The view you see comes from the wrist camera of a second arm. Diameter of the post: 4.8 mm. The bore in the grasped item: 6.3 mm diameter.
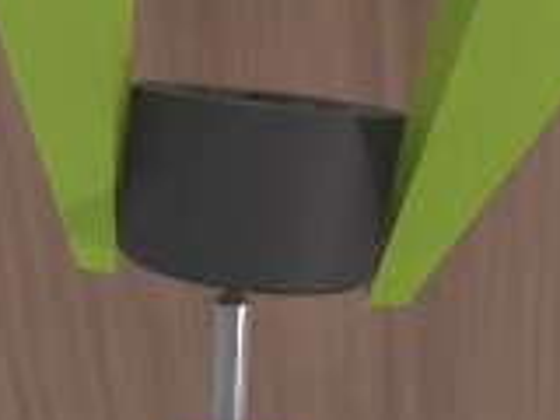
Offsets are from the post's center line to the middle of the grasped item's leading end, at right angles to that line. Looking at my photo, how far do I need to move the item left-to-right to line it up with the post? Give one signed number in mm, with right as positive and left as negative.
-1 mm
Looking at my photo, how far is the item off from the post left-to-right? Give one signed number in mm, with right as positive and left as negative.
+1 mm
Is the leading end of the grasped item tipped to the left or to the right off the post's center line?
Left
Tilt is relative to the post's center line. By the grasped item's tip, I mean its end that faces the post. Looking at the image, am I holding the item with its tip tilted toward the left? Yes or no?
Yes
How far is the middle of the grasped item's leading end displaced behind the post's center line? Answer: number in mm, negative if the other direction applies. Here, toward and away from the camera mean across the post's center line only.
1
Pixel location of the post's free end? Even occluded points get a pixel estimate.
x=232, y=292
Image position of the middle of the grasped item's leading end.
x=243, y=262
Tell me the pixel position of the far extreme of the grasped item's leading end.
x=244, y=237
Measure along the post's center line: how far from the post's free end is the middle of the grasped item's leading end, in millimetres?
4 mm
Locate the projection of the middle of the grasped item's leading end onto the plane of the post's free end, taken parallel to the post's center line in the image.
x=242, y=292
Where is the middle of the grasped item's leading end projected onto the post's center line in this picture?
x=233, y=263
